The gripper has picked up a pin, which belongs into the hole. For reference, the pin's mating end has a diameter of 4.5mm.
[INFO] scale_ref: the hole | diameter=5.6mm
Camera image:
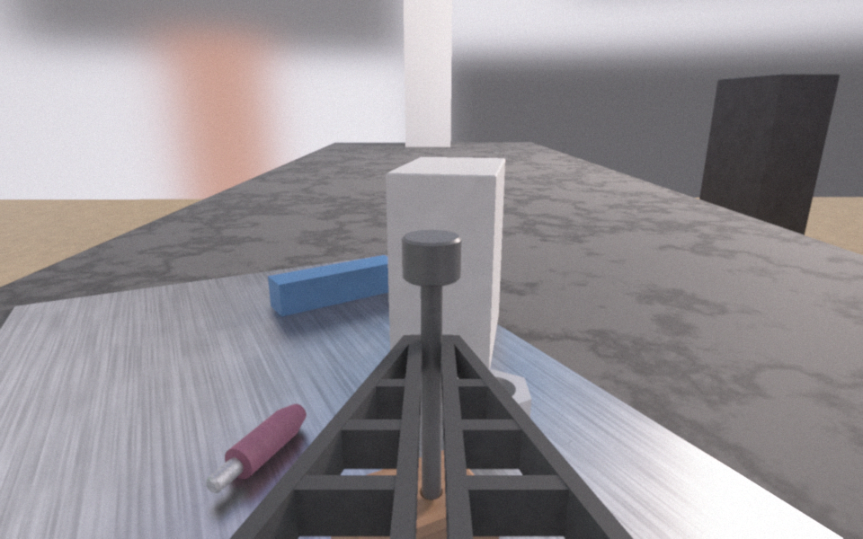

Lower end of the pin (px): [431, 497]
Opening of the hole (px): [431, 491]
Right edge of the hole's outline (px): [442, 491]

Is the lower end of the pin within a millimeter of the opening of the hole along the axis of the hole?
Yes
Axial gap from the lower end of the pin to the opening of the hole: 0 mm
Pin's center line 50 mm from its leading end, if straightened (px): [431, 295]
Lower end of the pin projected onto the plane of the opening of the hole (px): [431, 498]
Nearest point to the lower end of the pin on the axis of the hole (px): [431, 491]

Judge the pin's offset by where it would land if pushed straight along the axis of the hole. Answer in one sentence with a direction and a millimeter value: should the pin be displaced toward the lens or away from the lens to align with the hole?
It should be displaced 2 mm away from the lens.

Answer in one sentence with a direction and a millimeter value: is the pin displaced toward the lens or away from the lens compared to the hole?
It is displaced 2 mm toward the lens.
